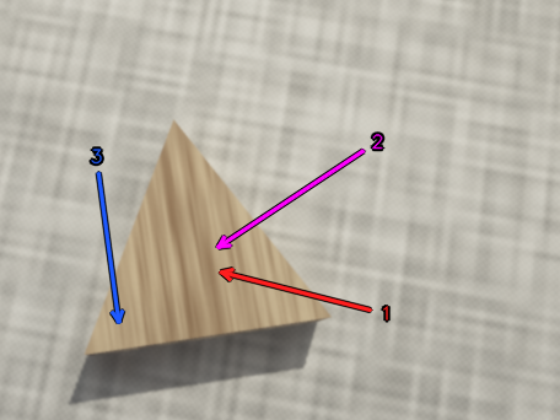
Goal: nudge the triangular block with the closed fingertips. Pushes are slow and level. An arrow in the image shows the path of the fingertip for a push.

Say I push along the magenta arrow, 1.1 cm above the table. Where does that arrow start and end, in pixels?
From (362, 151) to (218, 246)

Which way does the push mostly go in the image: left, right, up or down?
left

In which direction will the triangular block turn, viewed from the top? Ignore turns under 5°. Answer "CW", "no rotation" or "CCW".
no rotation
